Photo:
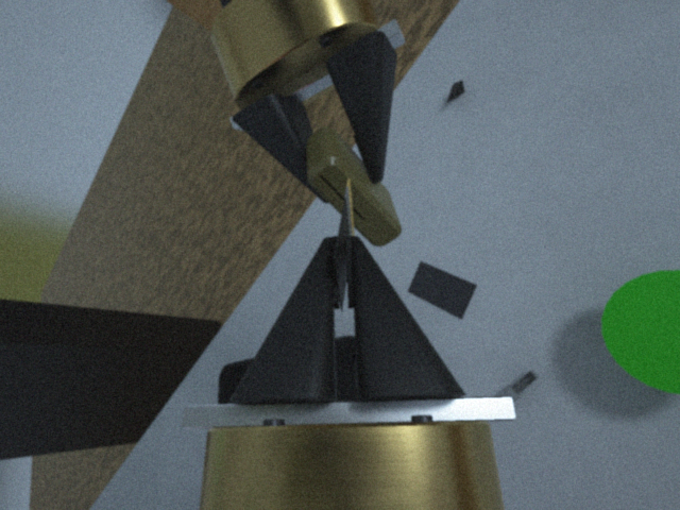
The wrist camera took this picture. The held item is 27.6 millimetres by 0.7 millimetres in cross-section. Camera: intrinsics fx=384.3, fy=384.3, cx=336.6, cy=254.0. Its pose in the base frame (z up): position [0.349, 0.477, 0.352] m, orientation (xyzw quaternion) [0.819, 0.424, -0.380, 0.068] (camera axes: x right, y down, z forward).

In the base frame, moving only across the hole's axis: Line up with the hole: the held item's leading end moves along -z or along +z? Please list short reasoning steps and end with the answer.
Move right ≈ -2.5 mm, along [0.24, 0.76, -0.60]
Move farther from the camera ≈ 5.1 mm, along [0.25, -0.64, -0.72]
z: -2.5 × -0.6 + 5.1 × -0.72 = -2.2 mm
Final answer: -z

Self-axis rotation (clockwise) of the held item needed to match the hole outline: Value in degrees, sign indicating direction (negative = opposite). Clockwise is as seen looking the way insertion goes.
-35

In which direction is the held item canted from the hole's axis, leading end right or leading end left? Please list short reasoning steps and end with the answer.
Leading end at (351, 208)
30 mm back along its center line: (340, 272)
If it were straight, that would be at (361, 262)
The difference has a component of 22.6 px left
At about 3.18 px/mm, that's 22.6 / 3.18 = 7.1 mm
Its rear end leans asin(7.1 / 30) = 14° that way, so its leading end points right
Final answer: Right

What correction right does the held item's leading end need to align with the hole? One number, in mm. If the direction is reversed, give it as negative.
-2.5

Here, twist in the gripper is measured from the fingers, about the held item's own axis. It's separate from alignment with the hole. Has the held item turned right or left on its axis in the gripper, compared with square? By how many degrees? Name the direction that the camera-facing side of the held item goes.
3° left

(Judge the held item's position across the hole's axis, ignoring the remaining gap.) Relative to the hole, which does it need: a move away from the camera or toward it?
away

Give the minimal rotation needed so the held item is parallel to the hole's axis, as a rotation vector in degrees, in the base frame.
[-5, 3, 14]

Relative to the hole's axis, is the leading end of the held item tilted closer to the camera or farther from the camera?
Closer

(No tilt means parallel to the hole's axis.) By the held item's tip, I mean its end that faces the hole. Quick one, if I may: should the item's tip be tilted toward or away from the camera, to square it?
Away

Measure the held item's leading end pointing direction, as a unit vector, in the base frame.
[-0.88, 0.29, -0.38]

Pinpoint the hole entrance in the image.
(343, 199)

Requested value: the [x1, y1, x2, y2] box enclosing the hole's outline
[319, 175, 365, 221]

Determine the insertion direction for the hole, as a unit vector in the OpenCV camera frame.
[-0.08, -0.64, 0.76]

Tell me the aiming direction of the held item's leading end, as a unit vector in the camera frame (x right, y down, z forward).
[0.14, -0.76, 0.64]

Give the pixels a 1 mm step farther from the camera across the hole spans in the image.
2.1

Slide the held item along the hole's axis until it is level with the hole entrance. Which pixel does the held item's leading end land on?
(347, 187)
